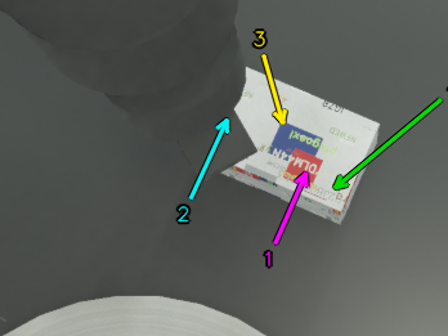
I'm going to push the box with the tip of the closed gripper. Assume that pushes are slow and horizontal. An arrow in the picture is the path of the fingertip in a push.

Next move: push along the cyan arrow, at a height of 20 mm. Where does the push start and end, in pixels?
From [191, 197] to [226, 120]

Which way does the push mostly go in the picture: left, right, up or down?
up

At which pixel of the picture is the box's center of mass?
[287, 144]

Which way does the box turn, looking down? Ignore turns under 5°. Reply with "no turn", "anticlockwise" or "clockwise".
clockwise
